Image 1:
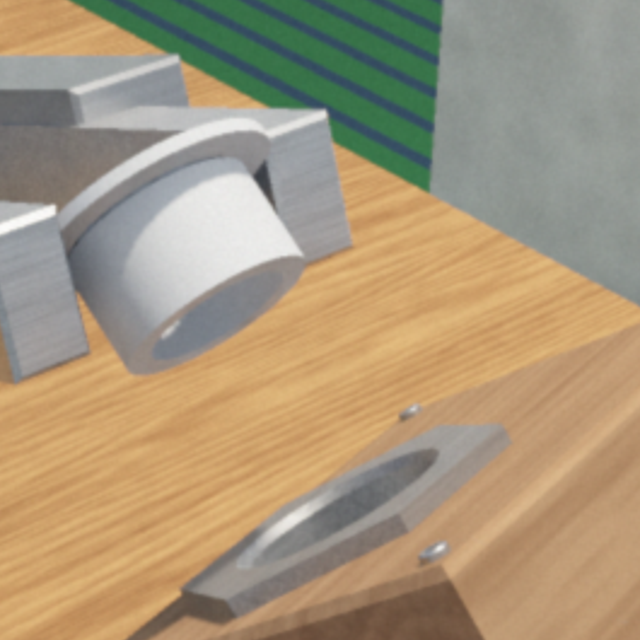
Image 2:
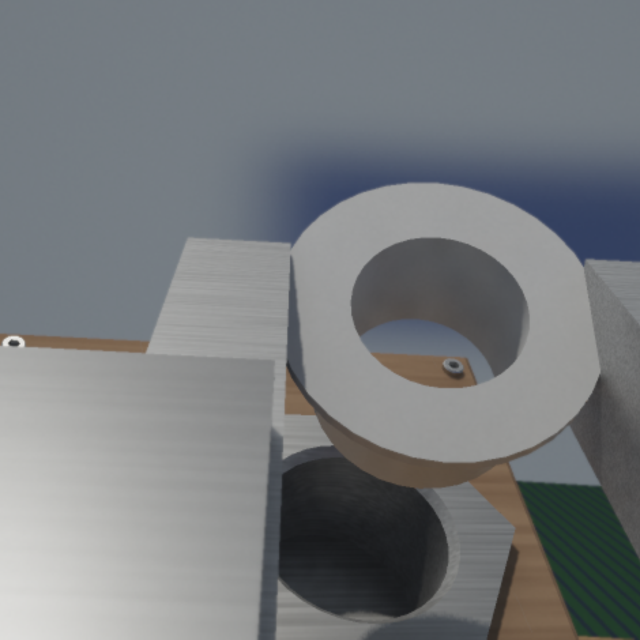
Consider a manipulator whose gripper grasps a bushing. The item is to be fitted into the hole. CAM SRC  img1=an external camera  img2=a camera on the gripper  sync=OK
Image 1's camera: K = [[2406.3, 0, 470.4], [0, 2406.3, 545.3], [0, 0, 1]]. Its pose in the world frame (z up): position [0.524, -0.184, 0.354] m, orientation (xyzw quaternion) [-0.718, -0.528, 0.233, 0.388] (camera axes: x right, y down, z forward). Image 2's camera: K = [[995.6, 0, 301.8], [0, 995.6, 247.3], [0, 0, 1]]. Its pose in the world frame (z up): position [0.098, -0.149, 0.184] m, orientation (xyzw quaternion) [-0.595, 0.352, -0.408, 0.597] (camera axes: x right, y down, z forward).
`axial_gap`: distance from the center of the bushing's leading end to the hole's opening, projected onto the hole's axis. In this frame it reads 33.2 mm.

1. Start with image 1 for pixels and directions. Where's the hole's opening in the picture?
[337, 507]

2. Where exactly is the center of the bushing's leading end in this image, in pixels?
[217, 316]

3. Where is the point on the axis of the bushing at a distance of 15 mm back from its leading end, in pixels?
[162, 231]

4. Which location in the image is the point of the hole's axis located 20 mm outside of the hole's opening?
[270, 390]

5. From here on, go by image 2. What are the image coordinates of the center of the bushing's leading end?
[417, 386]

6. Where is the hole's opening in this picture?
[356, 527]

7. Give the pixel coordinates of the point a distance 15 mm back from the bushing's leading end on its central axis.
[434, 329]

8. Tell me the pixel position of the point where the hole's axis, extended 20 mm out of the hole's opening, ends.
[388, 442]

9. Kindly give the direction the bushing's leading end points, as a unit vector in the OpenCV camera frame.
[-0.05, 0.59, 0.80]

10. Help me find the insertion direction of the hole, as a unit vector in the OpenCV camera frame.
[-0.20, 0.79, 0.58]

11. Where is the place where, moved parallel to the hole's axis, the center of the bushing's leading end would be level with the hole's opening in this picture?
[361, 533]

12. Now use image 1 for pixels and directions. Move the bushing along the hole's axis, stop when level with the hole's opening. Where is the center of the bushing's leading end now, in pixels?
[330, 511]

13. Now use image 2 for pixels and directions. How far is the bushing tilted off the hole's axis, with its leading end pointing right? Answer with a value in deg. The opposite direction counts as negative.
2

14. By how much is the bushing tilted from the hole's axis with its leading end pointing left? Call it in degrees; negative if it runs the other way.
-2

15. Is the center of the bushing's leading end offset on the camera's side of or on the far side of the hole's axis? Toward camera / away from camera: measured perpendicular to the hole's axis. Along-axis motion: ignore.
Camera's side

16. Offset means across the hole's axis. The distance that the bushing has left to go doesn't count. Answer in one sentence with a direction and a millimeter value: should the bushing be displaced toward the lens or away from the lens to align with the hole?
It should be displaced 1 mm away from the lens.

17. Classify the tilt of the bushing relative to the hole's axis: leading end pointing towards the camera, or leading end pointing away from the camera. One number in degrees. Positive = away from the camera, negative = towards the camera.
19

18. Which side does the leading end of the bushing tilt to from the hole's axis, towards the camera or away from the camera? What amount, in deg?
Away, 19 degrees

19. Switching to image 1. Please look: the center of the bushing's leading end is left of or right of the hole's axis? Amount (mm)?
Left, 1 mm

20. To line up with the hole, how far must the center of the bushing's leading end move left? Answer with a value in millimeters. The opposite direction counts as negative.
-1

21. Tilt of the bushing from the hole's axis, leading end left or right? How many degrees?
Right, 3 degrees

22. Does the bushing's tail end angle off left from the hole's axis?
Yes
